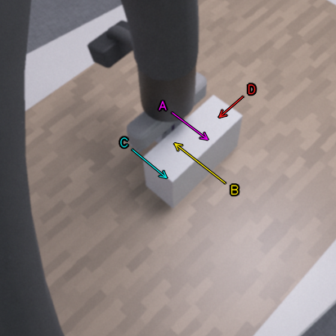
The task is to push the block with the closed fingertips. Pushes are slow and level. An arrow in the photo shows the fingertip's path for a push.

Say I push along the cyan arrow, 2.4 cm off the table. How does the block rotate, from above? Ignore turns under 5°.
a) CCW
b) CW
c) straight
a
